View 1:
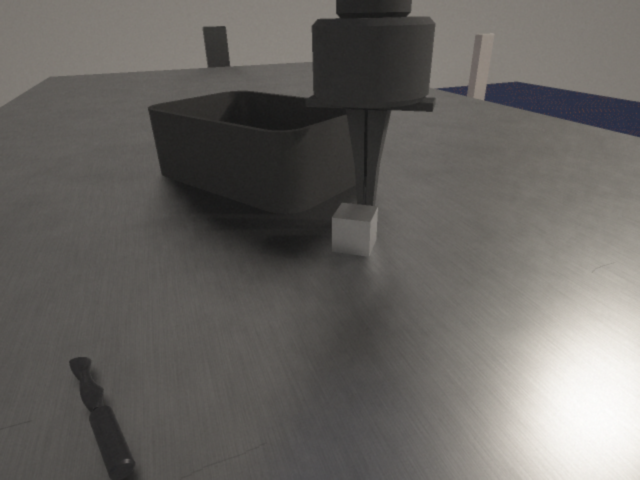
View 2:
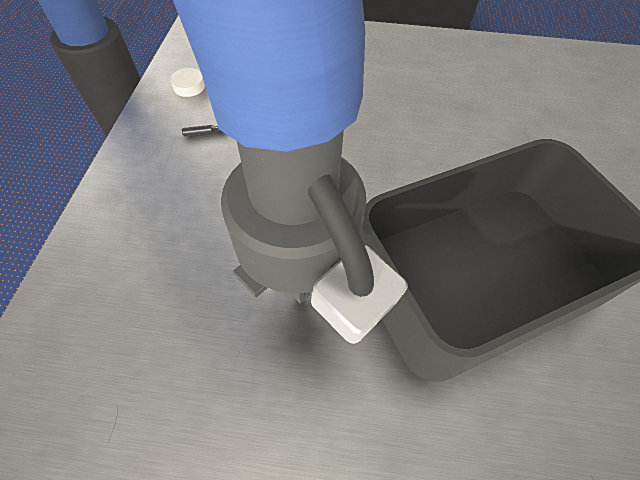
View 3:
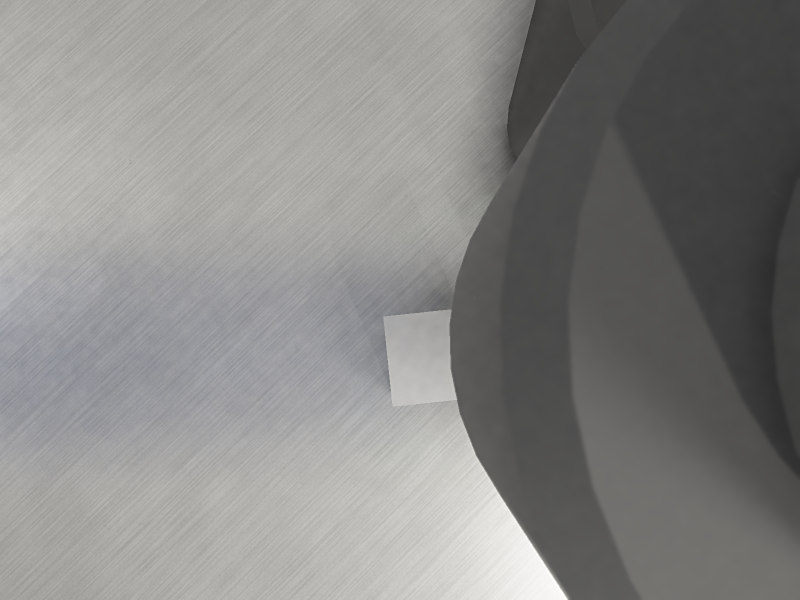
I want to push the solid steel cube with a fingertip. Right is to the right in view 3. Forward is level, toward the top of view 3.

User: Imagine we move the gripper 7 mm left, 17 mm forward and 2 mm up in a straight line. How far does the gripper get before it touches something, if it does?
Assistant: All the way
